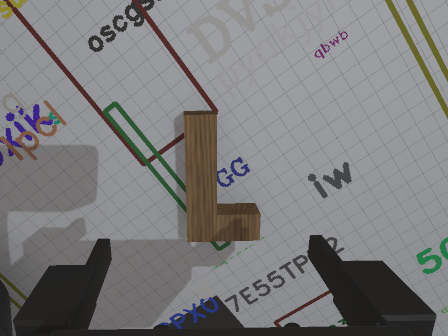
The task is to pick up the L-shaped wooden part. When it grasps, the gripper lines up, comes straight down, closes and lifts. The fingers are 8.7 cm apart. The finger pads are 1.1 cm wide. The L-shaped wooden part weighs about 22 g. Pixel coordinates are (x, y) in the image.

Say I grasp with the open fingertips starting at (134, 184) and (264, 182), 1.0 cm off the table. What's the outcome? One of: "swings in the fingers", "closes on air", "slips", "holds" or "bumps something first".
holds
